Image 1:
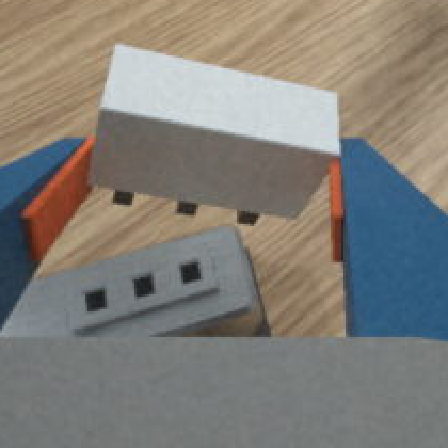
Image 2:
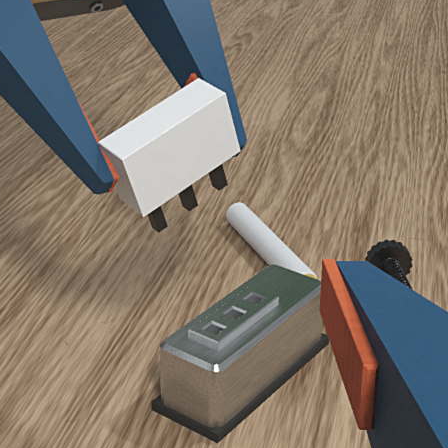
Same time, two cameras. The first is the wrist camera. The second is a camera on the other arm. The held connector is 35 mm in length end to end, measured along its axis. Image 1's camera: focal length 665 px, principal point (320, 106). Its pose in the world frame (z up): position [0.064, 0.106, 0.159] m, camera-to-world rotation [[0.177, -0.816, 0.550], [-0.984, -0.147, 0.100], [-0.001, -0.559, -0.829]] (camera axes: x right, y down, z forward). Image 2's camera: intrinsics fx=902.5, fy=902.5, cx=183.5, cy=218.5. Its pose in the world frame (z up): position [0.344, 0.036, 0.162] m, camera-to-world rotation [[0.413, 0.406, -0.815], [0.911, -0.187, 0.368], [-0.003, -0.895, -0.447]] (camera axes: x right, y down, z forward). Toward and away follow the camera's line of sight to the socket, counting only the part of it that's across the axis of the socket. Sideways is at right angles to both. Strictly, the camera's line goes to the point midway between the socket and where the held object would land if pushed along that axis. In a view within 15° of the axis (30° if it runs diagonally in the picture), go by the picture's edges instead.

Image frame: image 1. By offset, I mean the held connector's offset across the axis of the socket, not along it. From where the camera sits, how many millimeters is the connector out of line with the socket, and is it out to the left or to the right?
15.7 mm, to the right

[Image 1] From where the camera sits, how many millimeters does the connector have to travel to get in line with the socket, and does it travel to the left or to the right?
15.7 mm, to the left

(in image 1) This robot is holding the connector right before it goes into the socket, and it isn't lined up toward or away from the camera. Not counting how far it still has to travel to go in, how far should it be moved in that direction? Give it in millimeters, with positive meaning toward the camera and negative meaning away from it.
-9.9 mm

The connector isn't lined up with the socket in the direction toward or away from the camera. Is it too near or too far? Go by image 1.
Too near

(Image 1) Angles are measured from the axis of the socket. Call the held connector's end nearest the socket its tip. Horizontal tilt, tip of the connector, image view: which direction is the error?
Left

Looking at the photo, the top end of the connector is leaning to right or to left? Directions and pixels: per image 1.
right

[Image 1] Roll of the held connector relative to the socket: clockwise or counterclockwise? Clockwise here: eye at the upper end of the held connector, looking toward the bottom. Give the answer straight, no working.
clockwise

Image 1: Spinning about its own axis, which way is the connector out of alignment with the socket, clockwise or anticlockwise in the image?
It's out clockwise.

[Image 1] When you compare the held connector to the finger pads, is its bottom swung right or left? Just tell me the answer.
left
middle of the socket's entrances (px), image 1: (142, 285)
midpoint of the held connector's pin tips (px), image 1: (185, 206)
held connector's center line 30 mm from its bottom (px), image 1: (222, 117)
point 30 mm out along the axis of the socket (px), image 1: (111, 238)
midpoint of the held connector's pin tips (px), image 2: (190, 205)
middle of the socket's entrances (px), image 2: (234, 312)
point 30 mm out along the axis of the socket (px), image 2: (236, 234)
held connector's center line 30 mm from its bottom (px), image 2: (166, 130)
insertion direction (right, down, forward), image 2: [0.00, 0.89, 0.45]
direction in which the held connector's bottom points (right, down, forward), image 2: [0.24, 0.72, 0.65]
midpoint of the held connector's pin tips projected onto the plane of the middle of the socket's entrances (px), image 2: (190, 329)
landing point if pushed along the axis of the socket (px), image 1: (216, 285)

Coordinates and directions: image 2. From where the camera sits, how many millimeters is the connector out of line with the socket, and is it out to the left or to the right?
14.9 mm, to the left

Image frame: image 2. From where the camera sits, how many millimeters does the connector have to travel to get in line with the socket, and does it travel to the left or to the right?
14.9 mm, to the right
